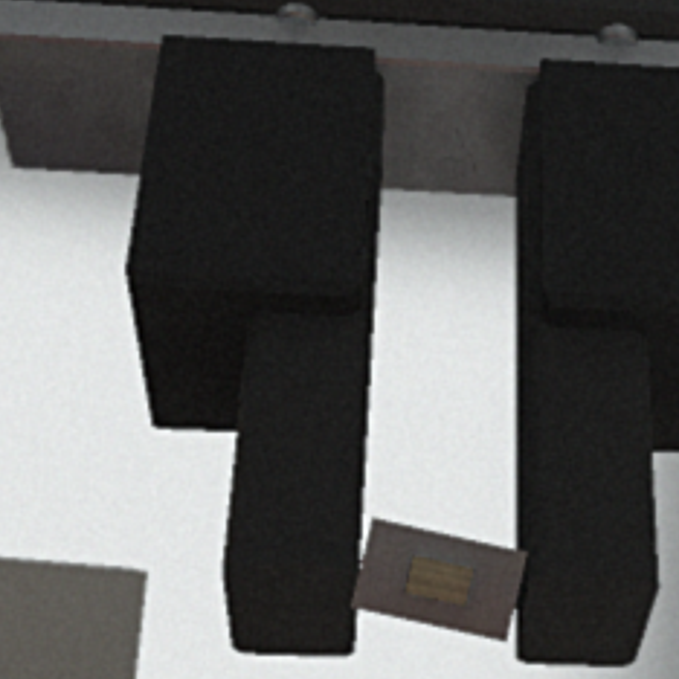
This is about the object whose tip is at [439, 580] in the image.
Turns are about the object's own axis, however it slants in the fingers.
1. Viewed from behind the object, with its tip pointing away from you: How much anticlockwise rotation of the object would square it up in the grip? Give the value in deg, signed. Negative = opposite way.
-10
